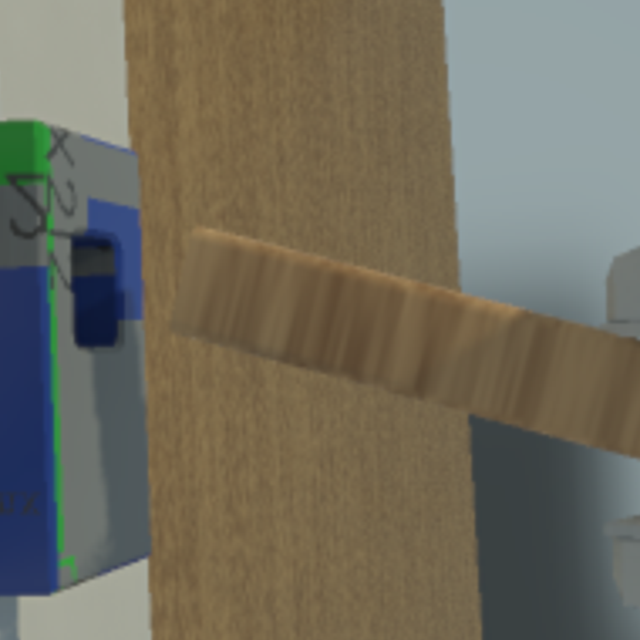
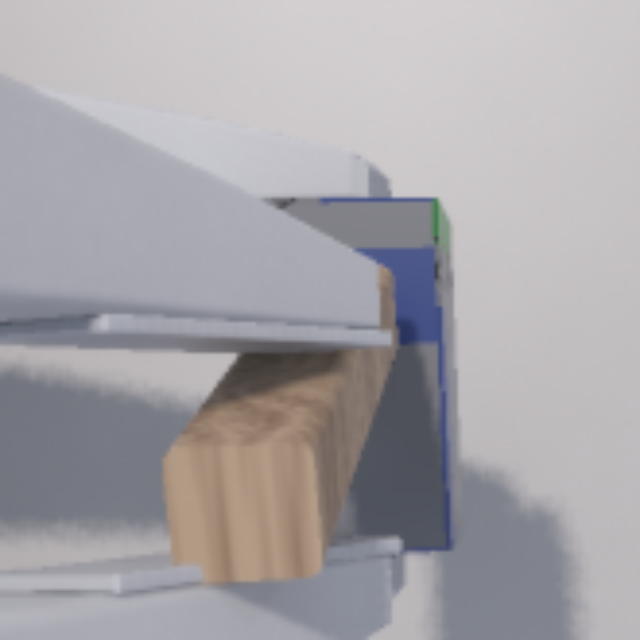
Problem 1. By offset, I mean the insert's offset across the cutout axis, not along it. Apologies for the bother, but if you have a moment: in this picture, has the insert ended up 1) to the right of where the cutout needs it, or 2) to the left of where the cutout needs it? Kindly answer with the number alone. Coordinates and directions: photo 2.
1
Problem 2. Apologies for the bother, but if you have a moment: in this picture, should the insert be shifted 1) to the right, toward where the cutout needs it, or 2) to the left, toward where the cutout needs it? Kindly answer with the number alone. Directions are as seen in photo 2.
2
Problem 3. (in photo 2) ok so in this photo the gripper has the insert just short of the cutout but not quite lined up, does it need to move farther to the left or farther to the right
farther to the left
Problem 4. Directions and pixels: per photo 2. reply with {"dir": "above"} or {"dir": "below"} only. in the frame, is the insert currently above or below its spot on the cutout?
{"dir": "above"}
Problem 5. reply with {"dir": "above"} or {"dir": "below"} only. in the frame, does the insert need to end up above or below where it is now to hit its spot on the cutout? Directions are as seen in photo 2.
{"dir": "below"}
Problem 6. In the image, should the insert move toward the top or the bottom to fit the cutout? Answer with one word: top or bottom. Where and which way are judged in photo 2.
bottom
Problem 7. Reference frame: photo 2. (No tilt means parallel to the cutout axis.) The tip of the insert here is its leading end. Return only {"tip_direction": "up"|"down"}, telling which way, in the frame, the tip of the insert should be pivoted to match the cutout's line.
{"tip_direction": "down"}
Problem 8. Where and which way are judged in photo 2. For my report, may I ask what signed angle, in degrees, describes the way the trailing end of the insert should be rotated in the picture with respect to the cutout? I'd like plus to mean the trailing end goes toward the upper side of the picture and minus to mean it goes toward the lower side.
+16°
